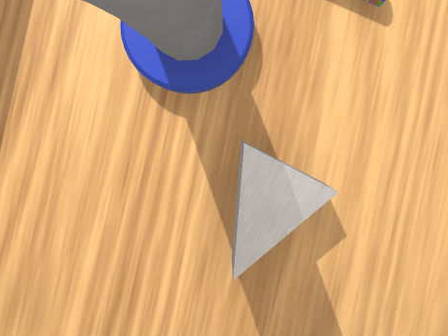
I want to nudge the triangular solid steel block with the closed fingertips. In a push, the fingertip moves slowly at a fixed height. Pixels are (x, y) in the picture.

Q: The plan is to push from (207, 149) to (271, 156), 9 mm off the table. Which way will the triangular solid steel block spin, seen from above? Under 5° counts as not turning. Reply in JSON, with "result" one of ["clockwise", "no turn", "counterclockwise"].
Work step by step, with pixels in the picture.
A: In the picture, it goes mostly right.
The center of mass is at (268, 199).
The push's line passes above the center of mass.
Pushing right, above the center of mass, turns it clockwise.
Answer: {"result": "clockwise"}
